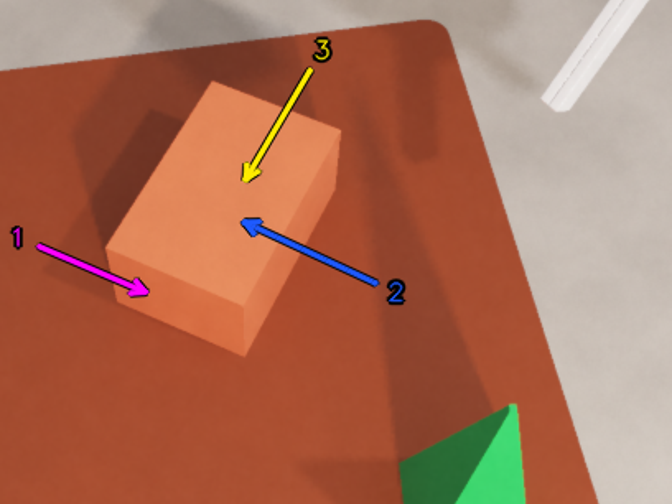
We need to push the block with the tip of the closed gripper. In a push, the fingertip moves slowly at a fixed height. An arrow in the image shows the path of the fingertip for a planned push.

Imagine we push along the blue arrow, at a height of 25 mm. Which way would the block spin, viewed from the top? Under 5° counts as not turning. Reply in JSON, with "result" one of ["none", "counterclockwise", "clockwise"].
{"result": "none"}
